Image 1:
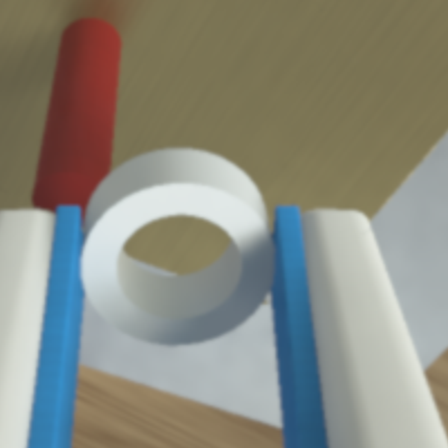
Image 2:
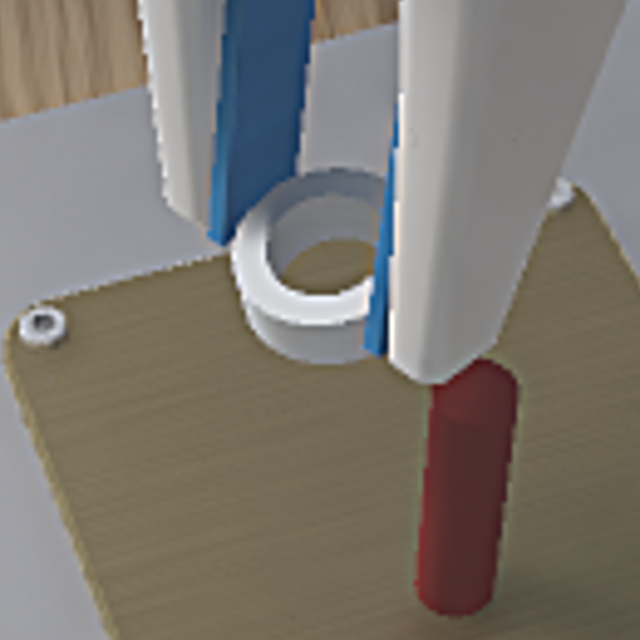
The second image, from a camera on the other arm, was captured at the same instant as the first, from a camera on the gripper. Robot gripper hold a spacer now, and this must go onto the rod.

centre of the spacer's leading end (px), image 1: [175, 227]
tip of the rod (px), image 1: [69, 201]
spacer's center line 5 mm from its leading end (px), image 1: [178, 257]
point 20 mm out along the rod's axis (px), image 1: [50, 345]
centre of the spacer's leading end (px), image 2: [337, 287]
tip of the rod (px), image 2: [475, 391]
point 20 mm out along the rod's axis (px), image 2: [490, 248]
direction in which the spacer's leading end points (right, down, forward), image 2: [0.20, 0.46, 0.87]
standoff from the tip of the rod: 11.7 mm
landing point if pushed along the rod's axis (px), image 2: [333, 369]
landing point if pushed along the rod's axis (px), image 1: [175, 149]
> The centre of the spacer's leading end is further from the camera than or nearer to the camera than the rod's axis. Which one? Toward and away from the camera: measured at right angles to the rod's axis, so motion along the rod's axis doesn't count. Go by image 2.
further
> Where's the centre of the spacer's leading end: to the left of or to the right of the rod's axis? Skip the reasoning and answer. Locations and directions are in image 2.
left
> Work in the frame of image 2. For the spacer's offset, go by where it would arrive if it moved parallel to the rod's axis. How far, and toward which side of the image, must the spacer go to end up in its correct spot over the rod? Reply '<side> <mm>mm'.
right 13.9mm
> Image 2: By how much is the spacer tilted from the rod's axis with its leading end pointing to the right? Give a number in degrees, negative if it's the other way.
9
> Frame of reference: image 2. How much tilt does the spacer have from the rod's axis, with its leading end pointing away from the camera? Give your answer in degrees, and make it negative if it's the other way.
7
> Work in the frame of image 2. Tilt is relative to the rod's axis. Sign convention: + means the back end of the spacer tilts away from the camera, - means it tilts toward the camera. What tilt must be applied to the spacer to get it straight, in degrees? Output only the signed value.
+7
